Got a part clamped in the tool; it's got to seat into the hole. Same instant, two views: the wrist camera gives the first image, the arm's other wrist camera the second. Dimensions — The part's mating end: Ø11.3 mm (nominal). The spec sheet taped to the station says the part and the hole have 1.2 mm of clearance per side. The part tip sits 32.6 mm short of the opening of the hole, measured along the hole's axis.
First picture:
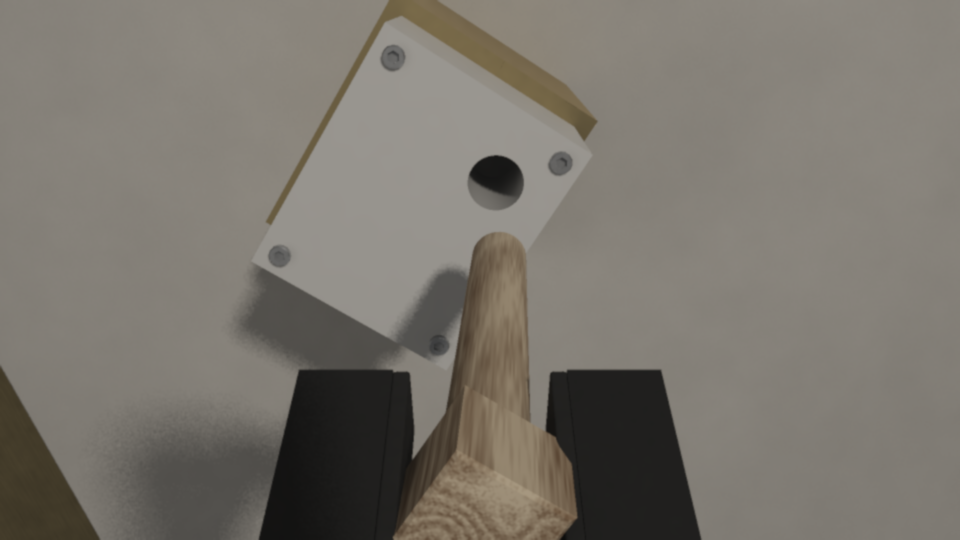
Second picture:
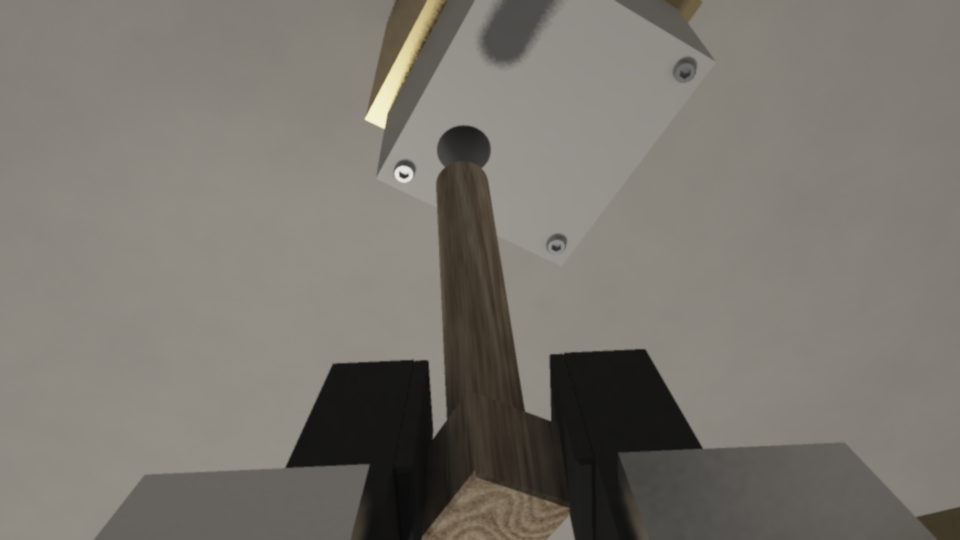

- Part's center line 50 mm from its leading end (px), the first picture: (491, 366)
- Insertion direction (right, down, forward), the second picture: [-0.02, -0.57, 0.82]
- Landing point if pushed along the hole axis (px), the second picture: (461, 120)
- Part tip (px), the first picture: (499, 257)
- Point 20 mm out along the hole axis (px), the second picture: (464, 188)
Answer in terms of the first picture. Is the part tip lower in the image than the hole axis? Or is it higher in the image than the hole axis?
Lower
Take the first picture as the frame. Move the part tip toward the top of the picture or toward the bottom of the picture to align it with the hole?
Up
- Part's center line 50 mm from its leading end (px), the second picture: (477, 330)
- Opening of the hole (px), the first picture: (495, 183)
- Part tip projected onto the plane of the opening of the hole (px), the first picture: (496, 215)
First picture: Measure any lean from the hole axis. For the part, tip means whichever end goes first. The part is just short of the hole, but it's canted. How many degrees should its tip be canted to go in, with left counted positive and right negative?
+2.6°
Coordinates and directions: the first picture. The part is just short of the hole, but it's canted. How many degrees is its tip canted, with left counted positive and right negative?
-2.6°
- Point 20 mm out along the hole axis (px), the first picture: (497, 204)
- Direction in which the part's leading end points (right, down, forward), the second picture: [-0.07, -0.57, 0.82]
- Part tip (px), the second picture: (462, 184)
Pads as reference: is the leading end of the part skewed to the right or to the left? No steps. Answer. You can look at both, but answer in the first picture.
Right
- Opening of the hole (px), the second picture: (463, 150)
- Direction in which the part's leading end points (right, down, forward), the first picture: [0.05, -0.34, 0.94]
